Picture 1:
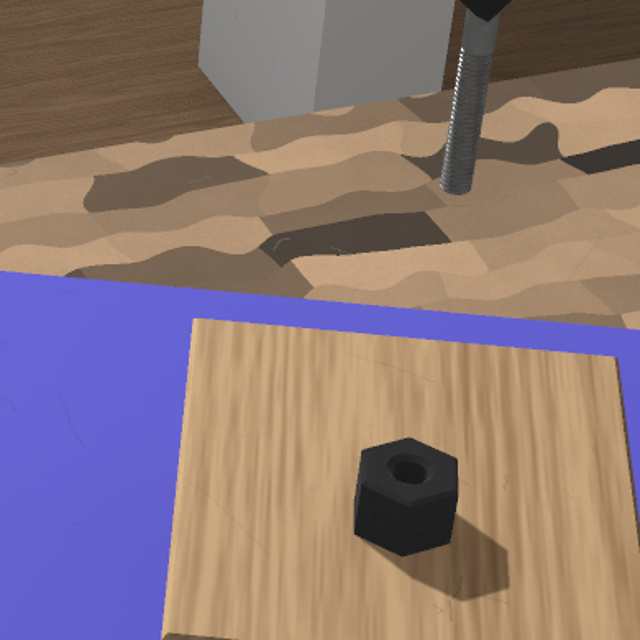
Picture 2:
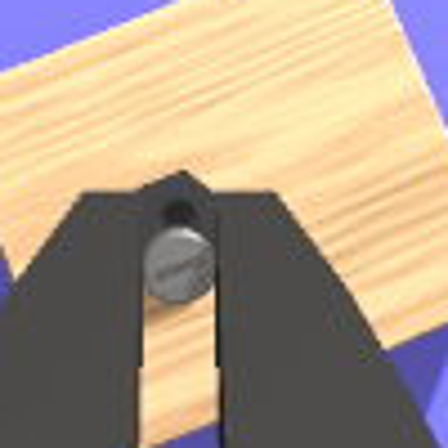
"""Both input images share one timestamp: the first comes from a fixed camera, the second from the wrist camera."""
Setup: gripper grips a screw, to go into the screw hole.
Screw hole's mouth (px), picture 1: (410, 468)
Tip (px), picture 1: (455, 187)
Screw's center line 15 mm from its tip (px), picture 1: (478, 45)
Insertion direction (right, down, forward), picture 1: [-0.05, 0.80, 0.60]
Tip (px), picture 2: (179, 241)
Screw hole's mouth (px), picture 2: (177, 220)
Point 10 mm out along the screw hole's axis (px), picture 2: (177, 226)
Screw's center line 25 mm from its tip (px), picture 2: (179, 265)
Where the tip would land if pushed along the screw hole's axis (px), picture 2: (179, 219)
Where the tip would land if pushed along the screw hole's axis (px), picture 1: (409, 466)
